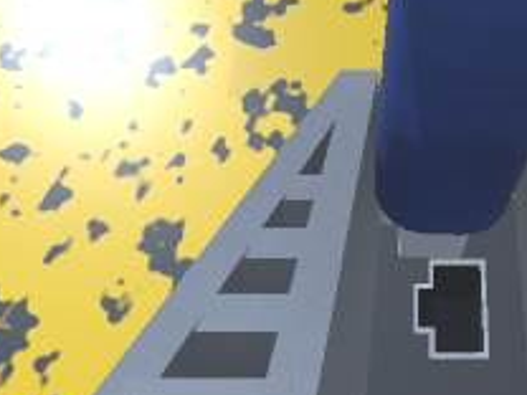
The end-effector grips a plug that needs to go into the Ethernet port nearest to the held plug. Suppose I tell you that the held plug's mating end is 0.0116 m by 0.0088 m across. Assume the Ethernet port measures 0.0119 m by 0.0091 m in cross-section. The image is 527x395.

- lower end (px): [429, 204]
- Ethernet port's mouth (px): [458, 307]
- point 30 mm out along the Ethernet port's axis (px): [466, 227]
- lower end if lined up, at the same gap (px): [468, 202]
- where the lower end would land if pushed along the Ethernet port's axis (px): [427, 308]
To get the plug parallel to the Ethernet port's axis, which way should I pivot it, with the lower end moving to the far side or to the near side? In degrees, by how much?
near side, 2°
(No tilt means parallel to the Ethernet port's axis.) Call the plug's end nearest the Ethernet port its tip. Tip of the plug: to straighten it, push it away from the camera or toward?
Toward
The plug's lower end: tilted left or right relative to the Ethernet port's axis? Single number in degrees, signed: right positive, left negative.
-5
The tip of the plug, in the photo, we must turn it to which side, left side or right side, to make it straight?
right
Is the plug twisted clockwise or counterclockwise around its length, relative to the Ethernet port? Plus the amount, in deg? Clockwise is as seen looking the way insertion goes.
clockwise, 1°
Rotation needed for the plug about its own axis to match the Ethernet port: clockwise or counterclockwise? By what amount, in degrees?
counterclockwise, 1°
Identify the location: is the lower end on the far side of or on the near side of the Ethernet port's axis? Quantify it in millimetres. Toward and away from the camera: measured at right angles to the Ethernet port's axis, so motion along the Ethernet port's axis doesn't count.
near side, 0.4 mm
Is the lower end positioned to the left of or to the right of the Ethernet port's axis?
left
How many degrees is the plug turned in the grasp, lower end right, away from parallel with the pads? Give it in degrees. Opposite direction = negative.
-6
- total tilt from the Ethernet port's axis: 5°
